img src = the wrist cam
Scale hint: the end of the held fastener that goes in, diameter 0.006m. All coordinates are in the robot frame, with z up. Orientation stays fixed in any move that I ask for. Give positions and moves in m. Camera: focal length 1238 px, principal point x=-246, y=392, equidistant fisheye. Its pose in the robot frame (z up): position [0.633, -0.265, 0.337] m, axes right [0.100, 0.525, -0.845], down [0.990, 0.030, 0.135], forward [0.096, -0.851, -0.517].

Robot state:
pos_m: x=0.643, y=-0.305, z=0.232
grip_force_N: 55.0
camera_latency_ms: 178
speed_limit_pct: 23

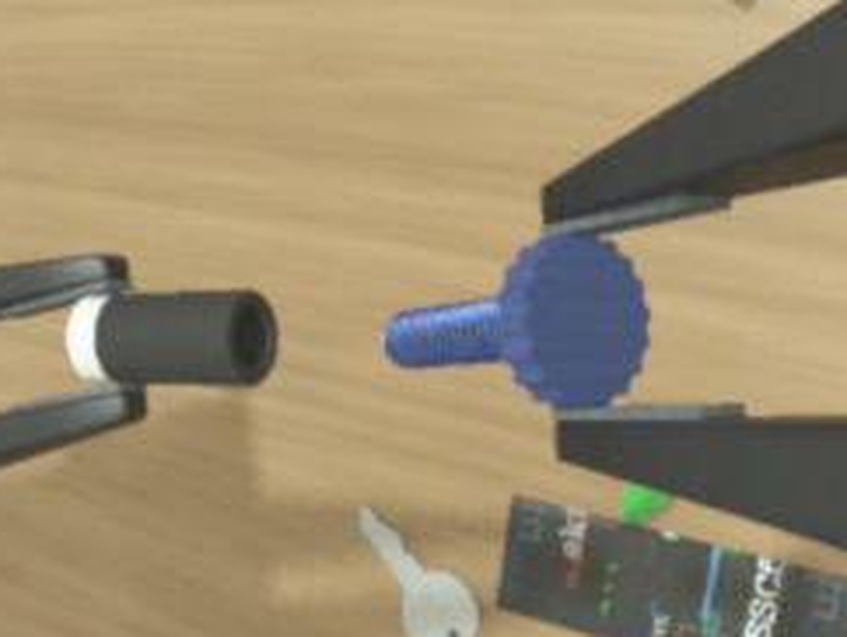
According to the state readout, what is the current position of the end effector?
x=0.643, y=-0.305, z=0.232

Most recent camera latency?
178 ms

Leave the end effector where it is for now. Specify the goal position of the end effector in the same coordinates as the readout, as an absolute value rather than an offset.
x=0.643, y=-0.305, z=0.232

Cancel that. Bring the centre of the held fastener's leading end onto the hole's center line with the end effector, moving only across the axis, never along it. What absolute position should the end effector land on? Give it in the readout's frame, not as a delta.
x=0.642, y=-0.305, z=0.236
